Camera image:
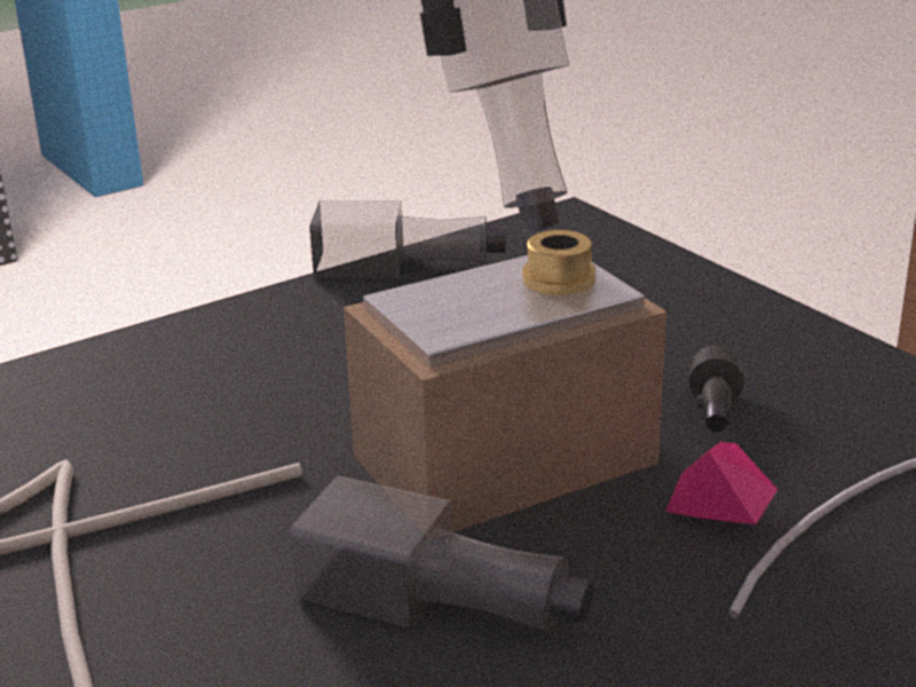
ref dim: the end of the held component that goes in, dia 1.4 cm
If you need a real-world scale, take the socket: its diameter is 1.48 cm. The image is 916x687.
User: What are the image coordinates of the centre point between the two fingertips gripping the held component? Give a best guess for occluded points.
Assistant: (498, 41)
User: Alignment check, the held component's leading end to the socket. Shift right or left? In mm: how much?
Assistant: Right, 6.8 mm
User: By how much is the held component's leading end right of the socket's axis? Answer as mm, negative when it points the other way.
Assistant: -6.8
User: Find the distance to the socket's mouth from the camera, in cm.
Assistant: 52.2 cm
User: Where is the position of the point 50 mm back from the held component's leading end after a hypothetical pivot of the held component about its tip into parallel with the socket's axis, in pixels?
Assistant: (542, 96)
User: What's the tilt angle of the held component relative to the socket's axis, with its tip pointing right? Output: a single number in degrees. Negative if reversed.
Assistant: 12.8
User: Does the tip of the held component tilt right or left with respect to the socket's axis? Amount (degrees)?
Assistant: Right, 12.8 deg
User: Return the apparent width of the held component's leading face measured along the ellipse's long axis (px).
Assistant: 36 px
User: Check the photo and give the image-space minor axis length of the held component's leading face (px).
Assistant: 6 px
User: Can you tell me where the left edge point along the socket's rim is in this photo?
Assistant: (540, 242)
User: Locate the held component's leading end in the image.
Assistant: (541, 226)
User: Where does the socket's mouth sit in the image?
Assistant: (559, 242)
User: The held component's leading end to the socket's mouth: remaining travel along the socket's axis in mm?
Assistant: 9.7 mm
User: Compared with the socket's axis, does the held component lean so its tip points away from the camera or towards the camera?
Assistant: Towards
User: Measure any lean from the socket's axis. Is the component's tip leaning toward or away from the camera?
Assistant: It's leaning toward the camera.
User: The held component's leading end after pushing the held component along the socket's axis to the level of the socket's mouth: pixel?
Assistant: (541, 250)
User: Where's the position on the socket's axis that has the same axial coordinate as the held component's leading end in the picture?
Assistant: (559, 218)
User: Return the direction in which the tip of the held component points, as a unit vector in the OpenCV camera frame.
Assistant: [0.23, 0.95, 0.23]
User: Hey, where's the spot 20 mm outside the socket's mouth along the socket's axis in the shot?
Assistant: (560, 193)
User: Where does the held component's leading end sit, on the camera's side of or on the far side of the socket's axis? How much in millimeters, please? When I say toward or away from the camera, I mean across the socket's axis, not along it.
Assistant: Camera's side, 7.6 mm
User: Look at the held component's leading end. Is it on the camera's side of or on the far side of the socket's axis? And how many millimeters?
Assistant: Camera's side, 7.6 mm
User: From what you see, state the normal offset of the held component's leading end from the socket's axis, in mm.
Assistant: 10.2 mm
